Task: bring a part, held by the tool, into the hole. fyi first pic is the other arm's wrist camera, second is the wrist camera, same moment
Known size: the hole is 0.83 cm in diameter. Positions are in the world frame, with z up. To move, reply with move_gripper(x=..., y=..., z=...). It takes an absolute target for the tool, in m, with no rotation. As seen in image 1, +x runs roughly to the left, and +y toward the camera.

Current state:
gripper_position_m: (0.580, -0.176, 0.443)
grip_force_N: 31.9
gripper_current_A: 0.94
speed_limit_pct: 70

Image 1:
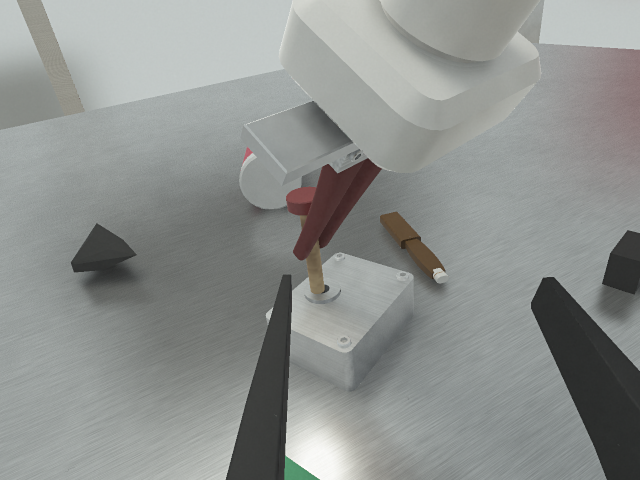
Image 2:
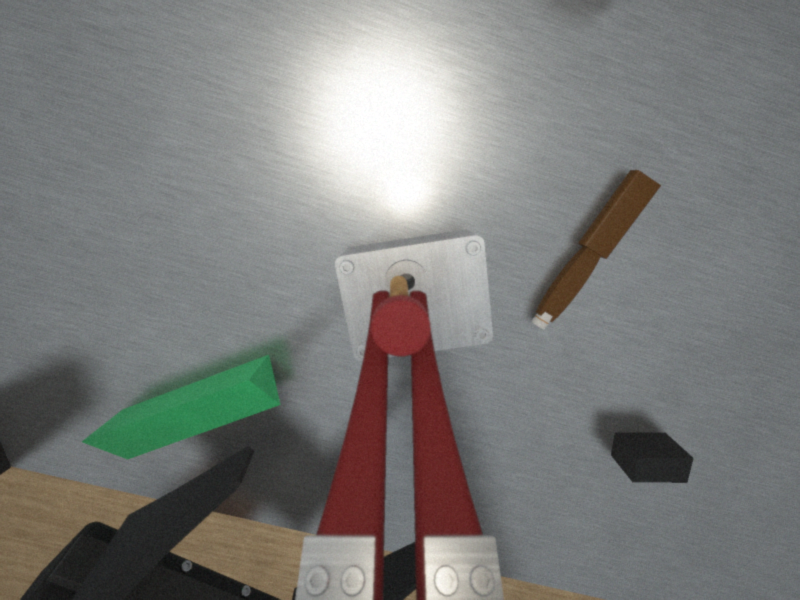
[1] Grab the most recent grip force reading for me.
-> 31.9 N
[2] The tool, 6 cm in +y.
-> move_gripper(x=0.580, y=-0.116, z=0.443)
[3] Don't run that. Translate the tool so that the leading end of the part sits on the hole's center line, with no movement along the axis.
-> move_gripper(x=0.578, y=-0.179, z=0.443)
